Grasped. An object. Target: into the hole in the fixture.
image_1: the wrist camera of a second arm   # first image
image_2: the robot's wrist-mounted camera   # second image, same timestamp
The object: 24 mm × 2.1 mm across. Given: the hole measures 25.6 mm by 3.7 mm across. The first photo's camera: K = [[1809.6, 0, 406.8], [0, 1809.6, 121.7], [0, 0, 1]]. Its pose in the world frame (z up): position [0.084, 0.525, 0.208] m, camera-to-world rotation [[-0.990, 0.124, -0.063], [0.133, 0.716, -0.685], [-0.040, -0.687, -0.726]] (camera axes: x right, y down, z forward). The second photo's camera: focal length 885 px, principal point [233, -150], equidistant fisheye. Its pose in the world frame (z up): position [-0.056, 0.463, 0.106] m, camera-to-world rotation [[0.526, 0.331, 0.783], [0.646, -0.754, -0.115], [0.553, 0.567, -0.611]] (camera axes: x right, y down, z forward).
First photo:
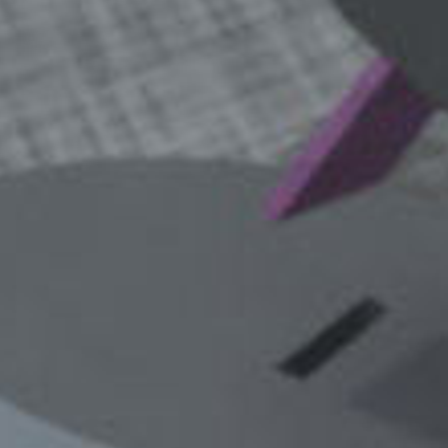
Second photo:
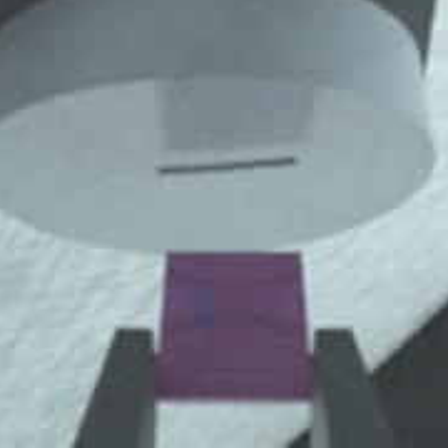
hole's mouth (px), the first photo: [337, 335]
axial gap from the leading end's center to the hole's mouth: 15.6 mm
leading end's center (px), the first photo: [323, 196]
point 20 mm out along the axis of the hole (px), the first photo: [368, 171]
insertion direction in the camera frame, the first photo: [-0.18, 0.94, 0.30]
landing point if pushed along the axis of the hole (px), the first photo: [301, 323]
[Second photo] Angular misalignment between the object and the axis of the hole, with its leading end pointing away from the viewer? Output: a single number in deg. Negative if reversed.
25.5
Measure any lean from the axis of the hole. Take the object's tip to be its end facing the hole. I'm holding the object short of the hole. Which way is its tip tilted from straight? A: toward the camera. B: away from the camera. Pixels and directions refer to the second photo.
B
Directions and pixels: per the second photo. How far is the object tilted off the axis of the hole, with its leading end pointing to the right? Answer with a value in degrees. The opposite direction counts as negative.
2.0
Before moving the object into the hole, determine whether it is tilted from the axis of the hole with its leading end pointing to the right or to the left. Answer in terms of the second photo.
right
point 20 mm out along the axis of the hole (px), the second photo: [230, 271]
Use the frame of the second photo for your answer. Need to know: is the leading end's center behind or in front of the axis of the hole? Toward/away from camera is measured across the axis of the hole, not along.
behind
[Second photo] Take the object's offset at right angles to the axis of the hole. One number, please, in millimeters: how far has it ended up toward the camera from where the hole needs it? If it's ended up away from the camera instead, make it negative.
-4.5 mm
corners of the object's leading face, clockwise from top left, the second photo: [165, 250], [302, 250], [301, 257], [166, 257]
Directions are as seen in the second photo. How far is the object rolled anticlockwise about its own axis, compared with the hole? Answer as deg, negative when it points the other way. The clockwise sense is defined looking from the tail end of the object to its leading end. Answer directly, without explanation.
-6.5
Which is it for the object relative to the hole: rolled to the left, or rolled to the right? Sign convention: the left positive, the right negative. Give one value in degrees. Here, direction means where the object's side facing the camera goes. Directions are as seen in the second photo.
-6.5
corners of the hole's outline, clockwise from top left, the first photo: [273, 369], [367, 295], [395, 305], [304, 380]
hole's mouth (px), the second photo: [226, 166]
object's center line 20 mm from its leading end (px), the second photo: [233, 342]
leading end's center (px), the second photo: [233, 254]
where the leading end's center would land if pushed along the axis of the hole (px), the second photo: [230, 175]
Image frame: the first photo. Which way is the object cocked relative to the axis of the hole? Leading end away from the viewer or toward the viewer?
away
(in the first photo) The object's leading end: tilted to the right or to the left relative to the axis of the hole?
left
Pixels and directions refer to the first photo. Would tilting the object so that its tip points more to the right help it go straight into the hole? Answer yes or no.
yes
